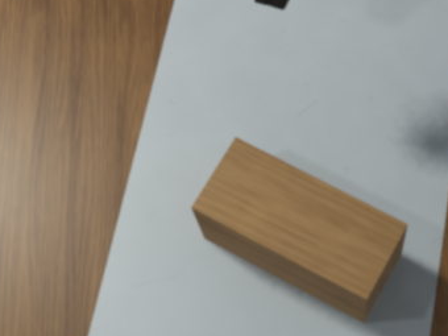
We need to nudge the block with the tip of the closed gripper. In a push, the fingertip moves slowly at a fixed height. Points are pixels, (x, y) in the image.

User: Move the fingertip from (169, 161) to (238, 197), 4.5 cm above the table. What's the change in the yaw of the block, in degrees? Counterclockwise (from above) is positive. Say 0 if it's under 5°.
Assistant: 0
